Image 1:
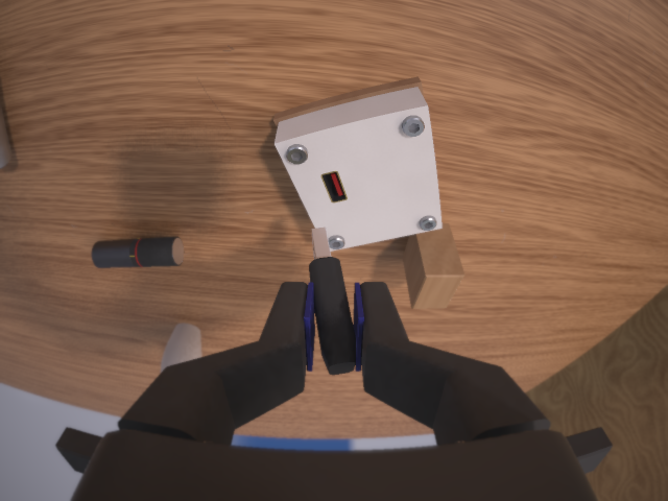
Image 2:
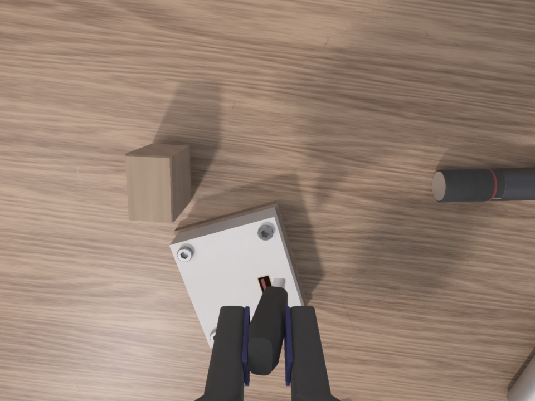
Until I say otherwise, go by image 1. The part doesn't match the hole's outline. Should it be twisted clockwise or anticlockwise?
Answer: anticlockwise
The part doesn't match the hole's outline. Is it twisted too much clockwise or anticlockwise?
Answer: clockwise
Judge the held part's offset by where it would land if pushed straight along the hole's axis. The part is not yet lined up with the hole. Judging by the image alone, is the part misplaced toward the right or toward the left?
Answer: Toward the left
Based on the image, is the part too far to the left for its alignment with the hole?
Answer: Yes
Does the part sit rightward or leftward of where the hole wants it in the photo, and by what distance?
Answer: Leftward, 5.4 mm
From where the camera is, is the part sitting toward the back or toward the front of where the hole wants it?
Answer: back
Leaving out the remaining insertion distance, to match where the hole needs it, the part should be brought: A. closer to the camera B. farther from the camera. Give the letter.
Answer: A
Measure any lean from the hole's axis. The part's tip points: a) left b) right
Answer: a
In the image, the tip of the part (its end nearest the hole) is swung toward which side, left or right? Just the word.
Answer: left
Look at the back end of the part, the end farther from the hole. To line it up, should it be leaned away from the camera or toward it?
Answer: Toward it
